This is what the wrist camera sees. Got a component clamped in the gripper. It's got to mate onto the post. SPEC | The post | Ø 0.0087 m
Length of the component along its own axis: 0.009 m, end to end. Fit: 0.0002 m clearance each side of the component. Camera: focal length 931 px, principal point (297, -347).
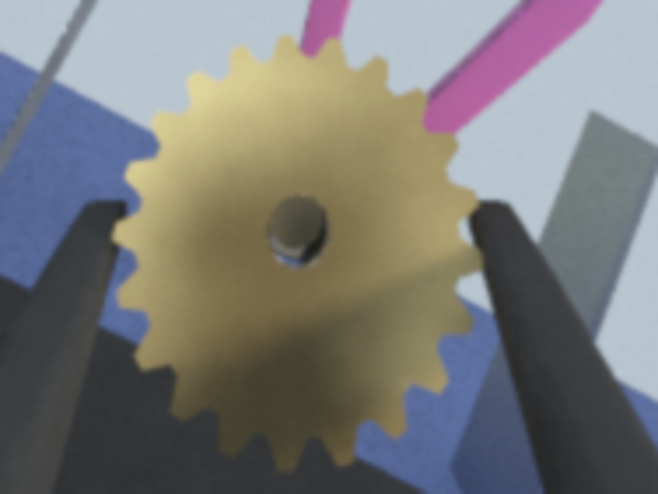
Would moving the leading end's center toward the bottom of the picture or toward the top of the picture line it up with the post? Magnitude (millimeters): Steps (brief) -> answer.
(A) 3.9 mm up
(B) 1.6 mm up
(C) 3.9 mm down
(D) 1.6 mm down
Leading end at (297, 229), post at (295, 217)
Gap along the axis ≈ 8.9 mm
Pushed straight on, it lands at (297, 228)
Its miss has a component of 11.6 px toward the bottom of the picture
Scale that way ≈ 7.33 px/mm
Offset = 11.6 / 7.33 = 1.6 mm
Final answer: B

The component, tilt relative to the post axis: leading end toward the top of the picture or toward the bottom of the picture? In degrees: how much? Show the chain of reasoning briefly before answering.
Leading end at (297, 229)
10 mm back along its center line: (299, 231)
If it were straight, that would be at (297, 231)
The difference has a component of 0.2 px toward the bottom of the picture
At about 8.28 px/mm, that's 0.2 / 8.28 = 0.0 mm
Its tail end leans asin(0.0 / 10) = 0° that way
Final answer: 0°
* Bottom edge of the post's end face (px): (295, 249)
